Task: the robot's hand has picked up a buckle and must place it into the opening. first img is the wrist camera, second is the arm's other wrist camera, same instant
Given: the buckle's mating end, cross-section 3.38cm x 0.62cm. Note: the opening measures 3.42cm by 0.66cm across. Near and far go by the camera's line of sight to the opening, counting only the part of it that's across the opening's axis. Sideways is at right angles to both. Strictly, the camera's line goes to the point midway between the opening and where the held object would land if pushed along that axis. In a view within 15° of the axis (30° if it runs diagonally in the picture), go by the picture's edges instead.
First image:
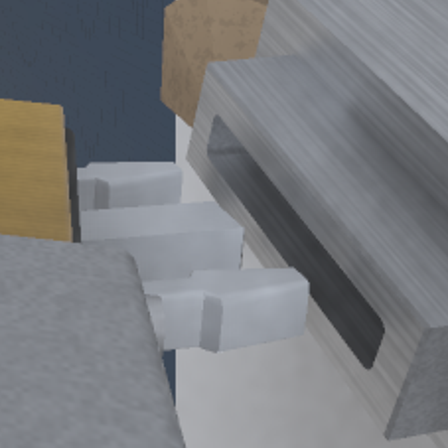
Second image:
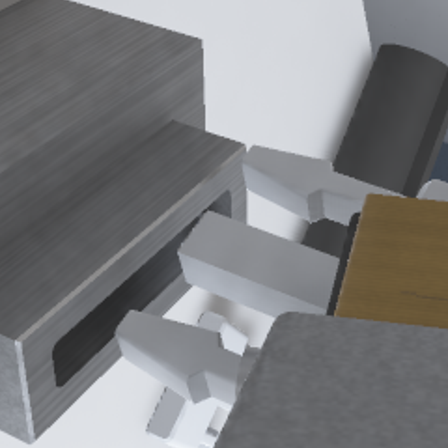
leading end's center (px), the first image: [229, 239]
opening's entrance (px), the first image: [283, 228]
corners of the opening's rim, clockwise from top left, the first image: [215, 111], [387, 326], [369, 375], [205, 153]
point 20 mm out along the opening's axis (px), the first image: [116, 250]
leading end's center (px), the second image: [194, 244]
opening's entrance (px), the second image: [152, 279]
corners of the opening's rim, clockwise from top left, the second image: [51, 346], [230, 186], [231, 225], [56, 391]
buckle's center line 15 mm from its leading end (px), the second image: [301, 286]
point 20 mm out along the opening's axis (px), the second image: [292, 335]
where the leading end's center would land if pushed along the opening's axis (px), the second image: [168, 235]
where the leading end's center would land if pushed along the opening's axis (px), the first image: [259, 235]

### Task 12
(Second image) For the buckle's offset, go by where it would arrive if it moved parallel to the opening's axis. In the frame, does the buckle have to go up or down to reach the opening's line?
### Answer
It has to go down in the frame.

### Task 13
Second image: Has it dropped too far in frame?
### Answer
No

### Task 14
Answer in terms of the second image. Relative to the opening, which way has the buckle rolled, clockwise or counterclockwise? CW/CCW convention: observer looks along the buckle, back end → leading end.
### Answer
counterclockwise

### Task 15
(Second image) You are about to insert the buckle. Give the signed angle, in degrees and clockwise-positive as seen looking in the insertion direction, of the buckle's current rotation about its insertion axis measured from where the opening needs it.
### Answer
-16°

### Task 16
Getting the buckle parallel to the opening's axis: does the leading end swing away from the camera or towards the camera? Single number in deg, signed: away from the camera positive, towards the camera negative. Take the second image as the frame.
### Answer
2

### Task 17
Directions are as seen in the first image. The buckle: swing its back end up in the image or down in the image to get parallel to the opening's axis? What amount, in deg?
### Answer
down, 2°

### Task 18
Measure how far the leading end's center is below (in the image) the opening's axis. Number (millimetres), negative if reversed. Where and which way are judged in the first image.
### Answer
0.4

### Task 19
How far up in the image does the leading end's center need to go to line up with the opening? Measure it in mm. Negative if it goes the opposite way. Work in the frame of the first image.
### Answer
0.4
